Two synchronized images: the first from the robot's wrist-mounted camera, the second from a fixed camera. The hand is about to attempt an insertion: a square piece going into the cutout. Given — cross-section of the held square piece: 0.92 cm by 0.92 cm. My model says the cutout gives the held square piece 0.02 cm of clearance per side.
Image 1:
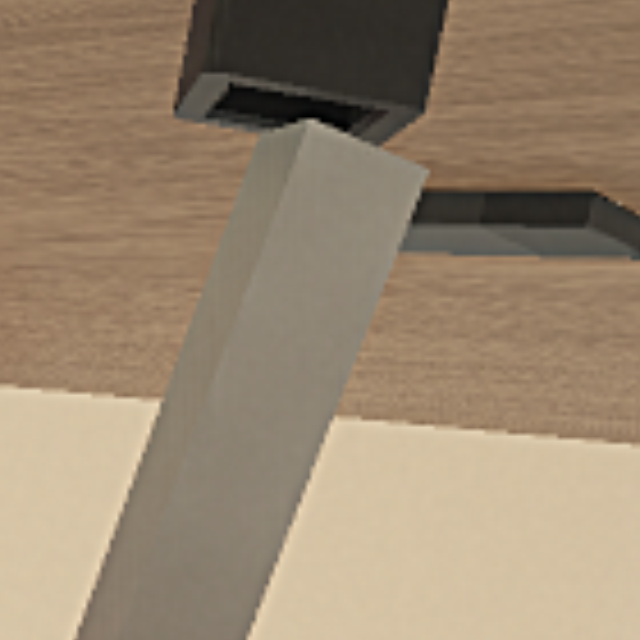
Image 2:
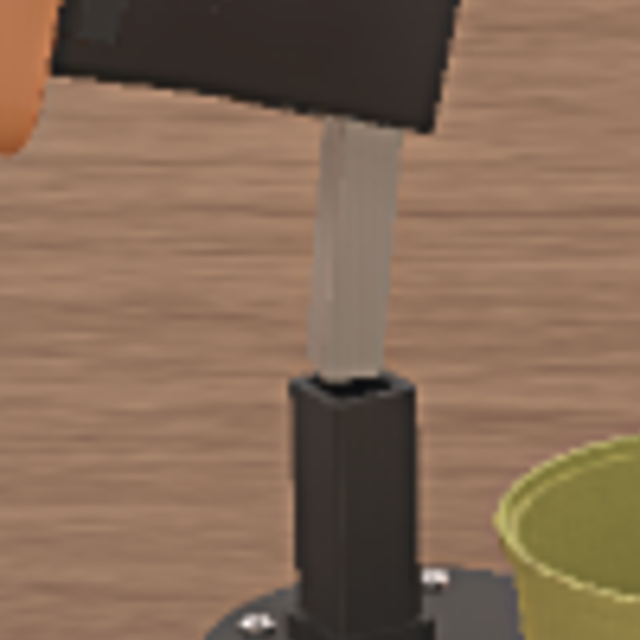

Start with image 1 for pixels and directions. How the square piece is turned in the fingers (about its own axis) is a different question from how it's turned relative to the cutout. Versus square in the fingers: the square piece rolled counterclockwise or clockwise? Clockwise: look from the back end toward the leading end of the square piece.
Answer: clockwise
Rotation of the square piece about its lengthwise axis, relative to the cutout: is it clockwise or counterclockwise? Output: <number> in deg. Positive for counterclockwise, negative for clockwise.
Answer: -11
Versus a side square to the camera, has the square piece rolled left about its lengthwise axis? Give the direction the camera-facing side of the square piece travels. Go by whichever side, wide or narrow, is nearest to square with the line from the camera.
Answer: no
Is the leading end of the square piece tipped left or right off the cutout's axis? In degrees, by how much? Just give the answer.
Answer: right, 10°
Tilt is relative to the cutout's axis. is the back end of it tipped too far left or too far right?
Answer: left
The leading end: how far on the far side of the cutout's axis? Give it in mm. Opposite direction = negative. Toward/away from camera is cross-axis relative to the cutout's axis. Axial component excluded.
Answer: 1.5
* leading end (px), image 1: (342, 151)
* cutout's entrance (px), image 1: (292, 114)
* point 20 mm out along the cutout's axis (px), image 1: (234, 410)
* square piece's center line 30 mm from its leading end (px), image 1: (186, 565)
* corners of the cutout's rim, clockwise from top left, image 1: (236, 86), (379, 111), (344, 140), (211, 116)
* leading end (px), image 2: (343, 364)
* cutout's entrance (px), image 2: (352, 383)
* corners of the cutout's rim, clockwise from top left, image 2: (309, 380), (363, 367), (395, 385), (341, 399)
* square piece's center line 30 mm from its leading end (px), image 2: (357, 186)
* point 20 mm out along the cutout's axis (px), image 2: (348, 258)
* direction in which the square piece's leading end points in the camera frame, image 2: [-0.03, 0.83, 0.56]
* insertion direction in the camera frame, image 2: [0.06, 0.90, 0.44]
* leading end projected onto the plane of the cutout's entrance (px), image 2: (343, 374)
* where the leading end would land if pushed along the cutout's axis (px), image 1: (347, 127)
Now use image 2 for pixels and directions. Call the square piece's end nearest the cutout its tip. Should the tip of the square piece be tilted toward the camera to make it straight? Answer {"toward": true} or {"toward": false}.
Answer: {"toward": true}
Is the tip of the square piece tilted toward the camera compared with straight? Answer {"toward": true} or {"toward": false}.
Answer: {"toward": false}
